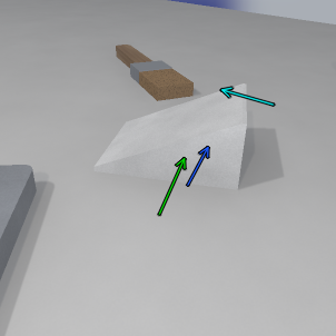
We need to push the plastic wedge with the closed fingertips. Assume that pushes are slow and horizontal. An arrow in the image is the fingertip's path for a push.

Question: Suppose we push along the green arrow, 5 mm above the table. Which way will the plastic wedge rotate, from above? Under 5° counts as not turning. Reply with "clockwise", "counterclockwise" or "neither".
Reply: neither

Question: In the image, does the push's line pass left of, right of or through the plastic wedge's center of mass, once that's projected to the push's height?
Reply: Through it

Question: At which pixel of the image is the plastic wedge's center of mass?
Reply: [192, 136]

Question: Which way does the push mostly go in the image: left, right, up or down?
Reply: up

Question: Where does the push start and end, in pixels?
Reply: From [159, 214] to [184, 158]
